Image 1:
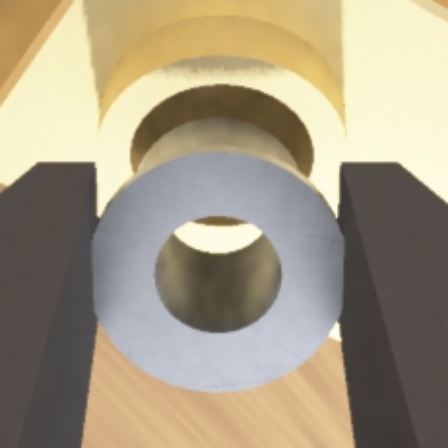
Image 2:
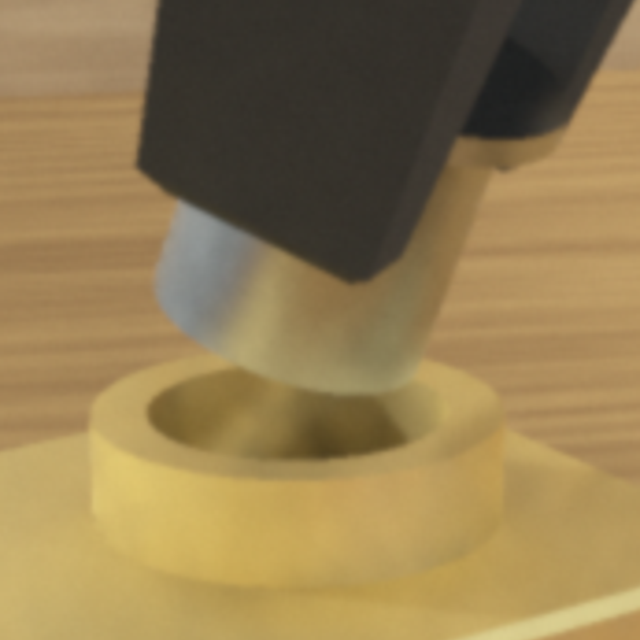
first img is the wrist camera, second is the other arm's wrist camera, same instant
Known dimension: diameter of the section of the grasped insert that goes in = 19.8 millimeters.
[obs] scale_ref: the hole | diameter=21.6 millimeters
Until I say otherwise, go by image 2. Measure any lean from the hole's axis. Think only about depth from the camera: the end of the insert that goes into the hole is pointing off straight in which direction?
Away from the camera
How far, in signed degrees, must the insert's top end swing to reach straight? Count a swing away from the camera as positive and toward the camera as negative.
+9°
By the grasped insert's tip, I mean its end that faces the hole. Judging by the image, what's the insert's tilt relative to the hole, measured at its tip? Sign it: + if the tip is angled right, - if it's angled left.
-18°
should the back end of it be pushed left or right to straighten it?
left
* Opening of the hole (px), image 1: [221, 158]
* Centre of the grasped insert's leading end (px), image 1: [218, 199]
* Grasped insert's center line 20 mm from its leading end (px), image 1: [218, 270]
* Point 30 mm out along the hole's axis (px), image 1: [220, 344]
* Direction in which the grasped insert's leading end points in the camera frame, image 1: [0.00, -0.37, 0.93]
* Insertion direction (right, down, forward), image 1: [0.01, -0.66, 0.75]
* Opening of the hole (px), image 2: [297, 409]
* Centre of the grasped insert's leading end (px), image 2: [287, 320]
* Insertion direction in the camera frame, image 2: [0.01, 0.92, 0.40]
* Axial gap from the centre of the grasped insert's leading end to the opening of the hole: 6.4 mm
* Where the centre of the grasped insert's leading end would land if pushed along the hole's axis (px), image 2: [288, 406]
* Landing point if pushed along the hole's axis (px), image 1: [218, 163]
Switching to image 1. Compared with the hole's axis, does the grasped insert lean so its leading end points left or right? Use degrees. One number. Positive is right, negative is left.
0
